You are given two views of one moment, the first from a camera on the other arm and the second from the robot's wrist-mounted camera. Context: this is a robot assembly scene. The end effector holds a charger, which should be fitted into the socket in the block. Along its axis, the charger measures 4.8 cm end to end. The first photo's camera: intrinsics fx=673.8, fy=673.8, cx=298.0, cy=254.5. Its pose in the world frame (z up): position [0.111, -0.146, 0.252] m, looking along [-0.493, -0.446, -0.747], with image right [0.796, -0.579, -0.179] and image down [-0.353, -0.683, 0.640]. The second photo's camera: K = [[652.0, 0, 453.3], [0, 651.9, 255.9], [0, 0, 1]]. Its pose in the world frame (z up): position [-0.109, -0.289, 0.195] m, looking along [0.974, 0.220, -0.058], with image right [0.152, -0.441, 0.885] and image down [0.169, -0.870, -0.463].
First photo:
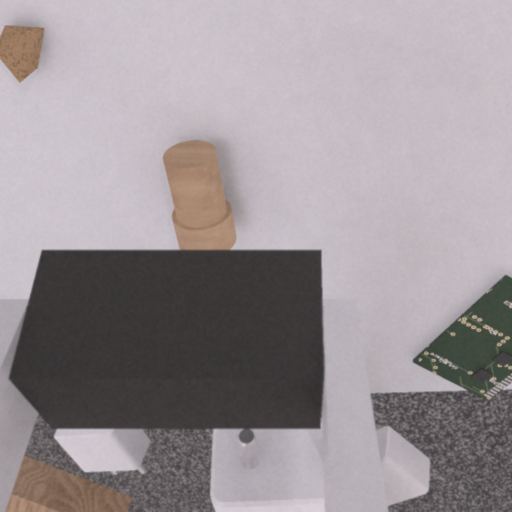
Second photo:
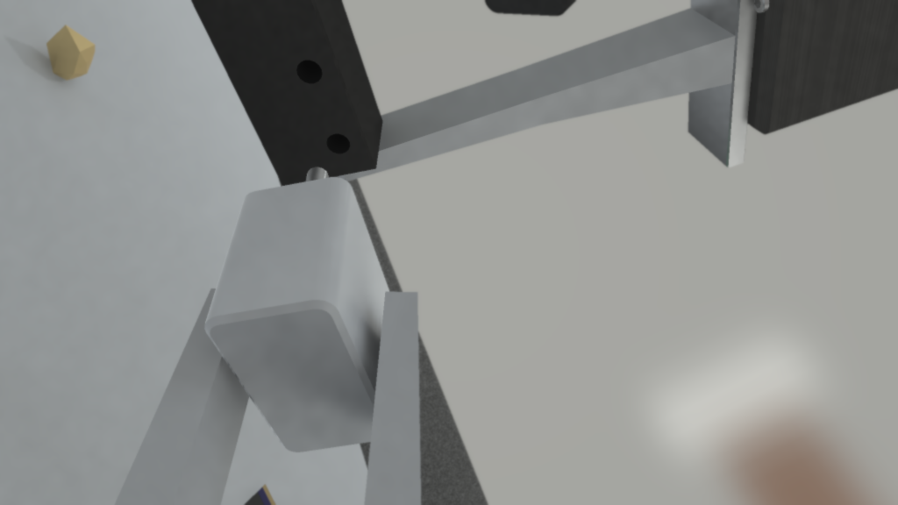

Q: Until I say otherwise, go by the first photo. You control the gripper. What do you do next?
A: Tilt the charger's rear end 2° away from the viewer, pivoting on its leading end. Turn it 2° anticlockwise, as seen from its rear end. Shift the charger 13 mm to the left and 2 mm away from the viewer. Then push it straight in.

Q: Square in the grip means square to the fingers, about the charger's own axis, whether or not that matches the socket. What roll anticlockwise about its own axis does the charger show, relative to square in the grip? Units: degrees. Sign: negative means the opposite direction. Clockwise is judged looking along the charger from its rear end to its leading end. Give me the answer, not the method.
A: 12
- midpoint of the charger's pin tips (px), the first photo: [290, 434]
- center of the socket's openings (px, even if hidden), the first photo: [221, 396]
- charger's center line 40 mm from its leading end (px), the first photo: [292, 491]
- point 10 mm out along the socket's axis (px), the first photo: [226, 415]
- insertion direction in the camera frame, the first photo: [0.00, -0.56, -0.83]
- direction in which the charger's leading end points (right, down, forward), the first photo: [-0.01, -0.59, -0.81]
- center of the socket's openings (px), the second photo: [324, 109]
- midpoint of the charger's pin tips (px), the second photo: [332, 209]
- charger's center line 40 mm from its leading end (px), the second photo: [311, 351]
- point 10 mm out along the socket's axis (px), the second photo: [318, 132]
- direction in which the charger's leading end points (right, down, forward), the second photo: [-0.05, -0.67, 0.74]
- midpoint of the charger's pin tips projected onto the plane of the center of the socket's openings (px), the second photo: [343, 155]
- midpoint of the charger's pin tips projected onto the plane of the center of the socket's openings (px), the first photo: [289, 396]

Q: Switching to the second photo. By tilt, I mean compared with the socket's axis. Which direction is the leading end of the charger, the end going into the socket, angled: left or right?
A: left
